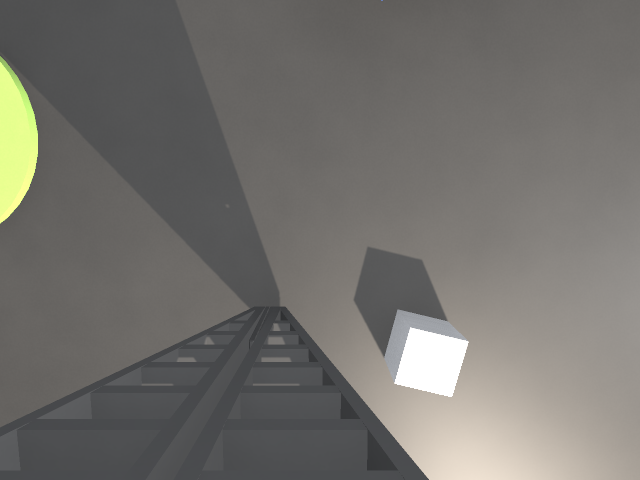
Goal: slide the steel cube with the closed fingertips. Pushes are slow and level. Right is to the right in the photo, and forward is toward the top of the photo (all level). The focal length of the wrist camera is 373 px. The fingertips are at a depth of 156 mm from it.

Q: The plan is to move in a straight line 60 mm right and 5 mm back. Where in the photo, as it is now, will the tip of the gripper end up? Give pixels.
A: (412, 324)

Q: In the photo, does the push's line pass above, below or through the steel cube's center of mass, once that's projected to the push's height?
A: Above it

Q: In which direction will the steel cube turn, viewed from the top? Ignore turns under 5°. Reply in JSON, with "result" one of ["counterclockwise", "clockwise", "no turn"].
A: {"result": "clockwise"}

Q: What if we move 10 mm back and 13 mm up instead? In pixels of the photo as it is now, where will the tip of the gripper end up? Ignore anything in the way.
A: (266, 350)
